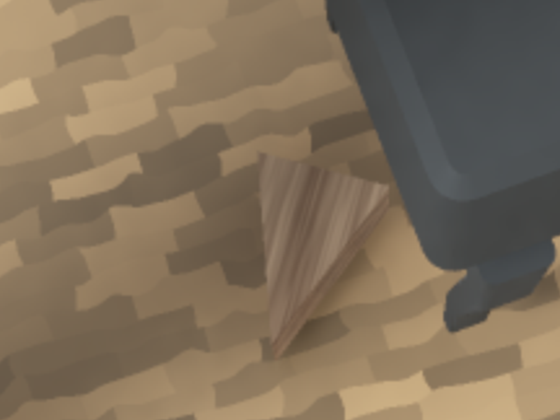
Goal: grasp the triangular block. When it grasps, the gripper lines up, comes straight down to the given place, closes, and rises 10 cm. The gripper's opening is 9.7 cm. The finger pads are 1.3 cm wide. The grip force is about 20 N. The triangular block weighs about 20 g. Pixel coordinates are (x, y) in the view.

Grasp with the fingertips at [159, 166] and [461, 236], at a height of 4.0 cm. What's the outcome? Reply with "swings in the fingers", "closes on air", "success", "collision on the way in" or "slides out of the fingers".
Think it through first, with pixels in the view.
Way in: clear.
Between the pads: nothing. They close 1.5 cm short of it.
Answer: closes on air
